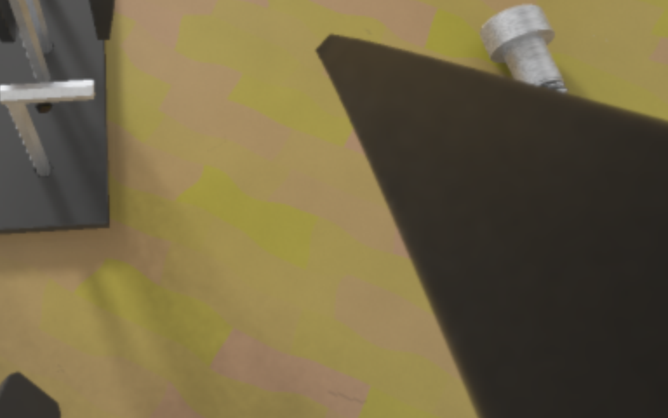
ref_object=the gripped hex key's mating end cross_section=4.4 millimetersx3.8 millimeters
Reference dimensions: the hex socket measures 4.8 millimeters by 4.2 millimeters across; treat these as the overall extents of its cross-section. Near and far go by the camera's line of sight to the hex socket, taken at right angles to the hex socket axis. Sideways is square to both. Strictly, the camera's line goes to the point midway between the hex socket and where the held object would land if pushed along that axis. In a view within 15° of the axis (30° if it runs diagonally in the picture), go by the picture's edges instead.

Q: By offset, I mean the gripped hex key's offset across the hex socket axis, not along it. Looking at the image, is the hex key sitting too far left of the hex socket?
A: No
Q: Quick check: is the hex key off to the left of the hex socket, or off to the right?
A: It's off to the right.
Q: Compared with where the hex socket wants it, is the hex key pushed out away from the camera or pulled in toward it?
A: Pushed out
